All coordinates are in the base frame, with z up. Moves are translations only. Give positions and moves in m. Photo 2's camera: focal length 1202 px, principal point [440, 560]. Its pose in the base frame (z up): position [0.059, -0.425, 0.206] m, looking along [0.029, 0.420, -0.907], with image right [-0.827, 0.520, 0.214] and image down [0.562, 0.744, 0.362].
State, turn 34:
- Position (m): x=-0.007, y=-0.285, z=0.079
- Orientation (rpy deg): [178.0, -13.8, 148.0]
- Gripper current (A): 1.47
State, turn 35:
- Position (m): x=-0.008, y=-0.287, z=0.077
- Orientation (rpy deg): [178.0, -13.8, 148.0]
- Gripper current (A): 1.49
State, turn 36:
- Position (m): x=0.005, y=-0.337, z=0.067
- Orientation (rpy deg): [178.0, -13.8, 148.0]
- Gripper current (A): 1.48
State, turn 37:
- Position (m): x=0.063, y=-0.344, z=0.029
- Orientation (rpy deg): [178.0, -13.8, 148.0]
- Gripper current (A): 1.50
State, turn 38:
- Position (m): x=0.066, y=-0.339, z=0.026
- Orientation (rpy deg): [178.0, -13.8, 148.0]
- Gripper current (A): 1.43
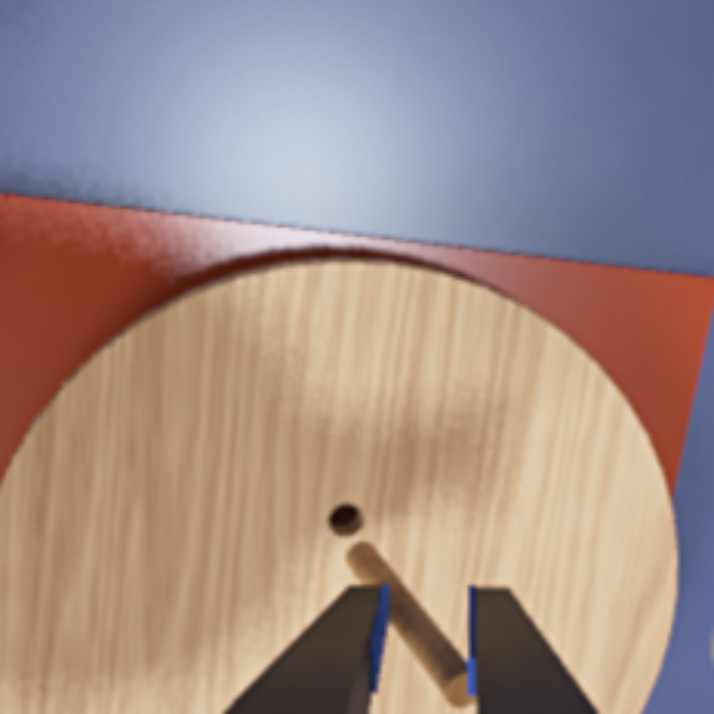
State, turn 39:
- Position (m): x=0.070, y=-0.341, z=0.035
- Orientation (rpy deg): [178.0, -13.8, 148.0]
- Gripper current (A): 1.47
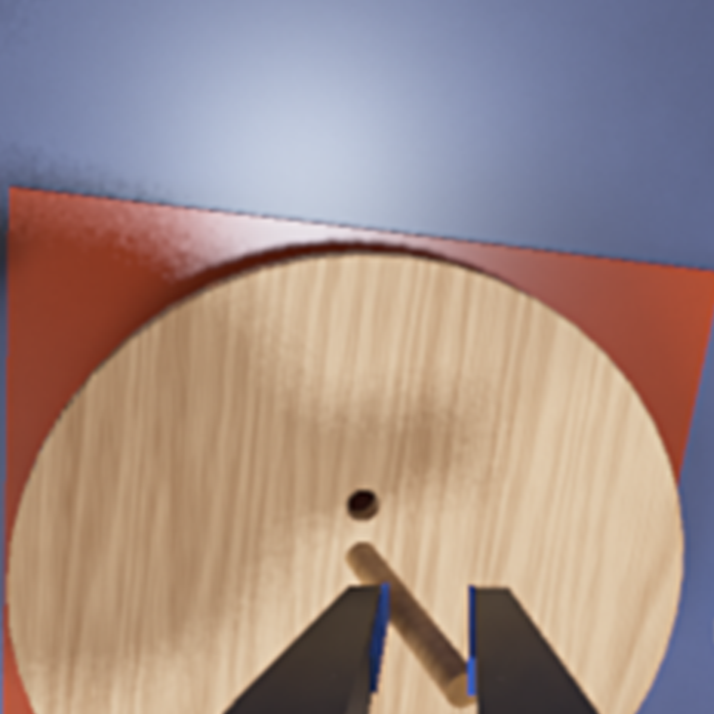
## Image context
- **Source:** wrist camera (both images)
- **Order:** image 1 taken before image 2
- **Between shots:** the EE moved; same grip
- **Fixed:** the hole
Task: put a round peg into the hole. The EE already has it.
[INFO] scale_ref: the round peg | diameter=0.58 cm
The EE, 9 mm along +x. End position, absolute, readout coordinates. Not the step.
x=0.079, y=-0.341, z=0.035

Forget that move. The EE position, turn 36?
x=0.005, y=-0.337, z=0.067
